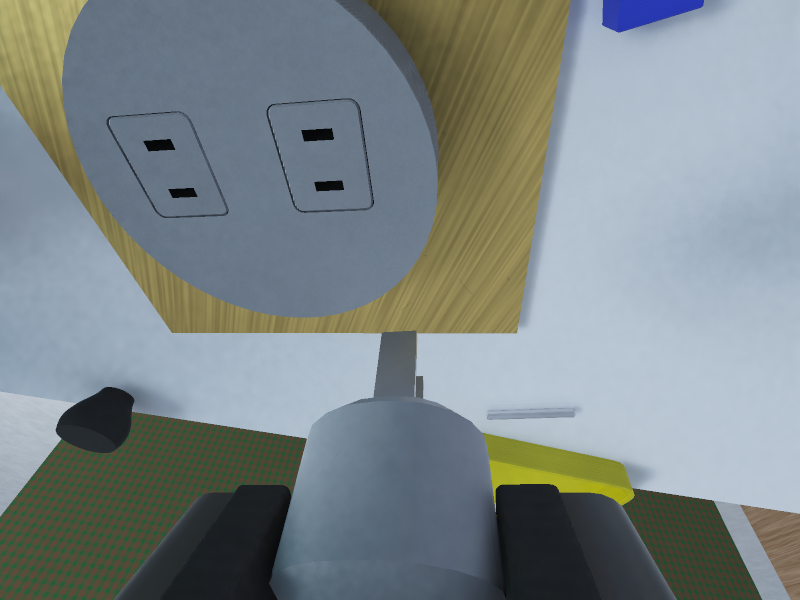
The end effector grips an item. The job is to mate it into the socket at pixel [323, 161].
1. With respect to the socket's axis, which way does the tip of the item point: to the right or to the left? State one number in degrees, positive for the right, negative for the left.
-1
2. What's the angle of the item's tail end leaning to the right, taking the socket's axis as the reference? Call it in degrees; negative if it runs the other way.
1
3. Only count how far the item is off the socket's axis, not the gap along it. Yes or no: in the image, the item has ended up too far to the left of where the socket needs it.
No
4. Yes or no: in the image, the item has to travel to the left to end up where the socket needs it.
Yes
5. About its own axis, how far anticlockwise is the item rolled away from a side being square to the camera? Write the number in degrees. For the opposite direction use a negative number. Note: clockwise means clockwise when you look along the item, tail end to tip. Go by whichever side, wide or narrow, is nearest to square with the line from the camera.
10
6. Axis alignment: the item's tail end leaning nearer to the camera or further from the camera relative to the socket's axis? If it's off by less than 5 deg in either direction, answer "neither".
neither
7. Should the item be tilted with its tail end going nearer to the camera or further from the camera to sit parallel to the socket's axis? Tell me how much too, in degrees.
further, 2 deg
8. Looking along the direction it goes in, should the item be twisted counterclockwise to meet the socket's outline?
No.
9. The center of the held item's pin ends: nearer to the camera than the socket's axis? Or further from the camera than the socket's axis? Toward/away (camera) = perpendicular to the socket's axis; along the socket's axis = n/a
further
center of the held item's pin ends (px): [404, 356]
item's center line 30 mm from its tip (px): [393, 527]
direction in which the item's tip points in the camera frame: [0.06, -0.64, 0.77]
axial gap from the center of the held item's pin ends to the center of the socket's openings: 0.043 m
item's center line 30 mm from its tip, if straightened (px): [386, 530]
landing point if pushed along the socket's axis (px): [416, 234]
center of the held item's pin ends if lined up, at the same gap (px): [261, 268]
